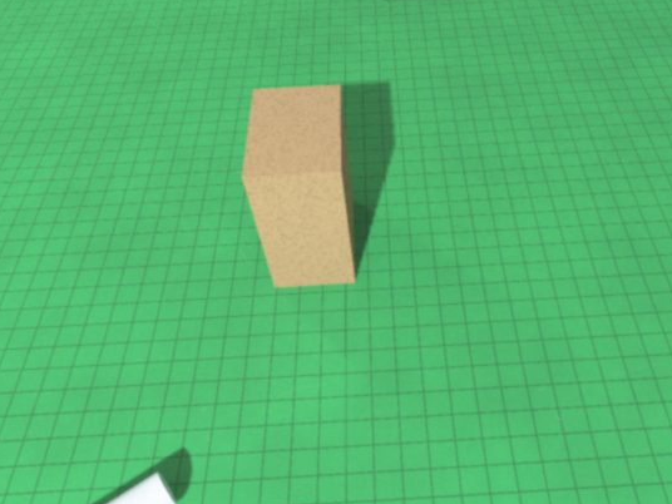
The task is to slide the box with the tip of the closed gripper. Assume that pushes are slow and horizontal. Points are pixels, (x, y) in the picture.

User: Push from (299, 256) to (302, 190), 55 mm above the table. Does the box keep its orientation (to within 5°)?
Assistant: Yes.
